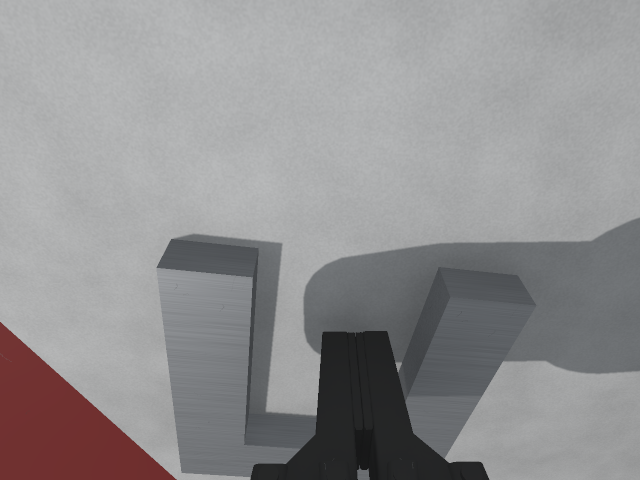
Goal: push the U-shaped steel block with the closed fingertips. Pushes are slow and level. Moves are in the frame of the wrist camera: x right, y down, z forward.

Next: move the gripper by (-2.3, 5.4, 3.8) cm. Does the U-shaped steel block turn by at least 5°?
No.

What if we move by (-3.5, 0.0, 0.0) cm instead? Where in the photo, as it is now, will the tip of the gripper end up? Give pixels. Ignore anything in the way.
(247, 354)

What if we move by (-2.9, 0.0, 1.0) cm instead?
(268, 347)
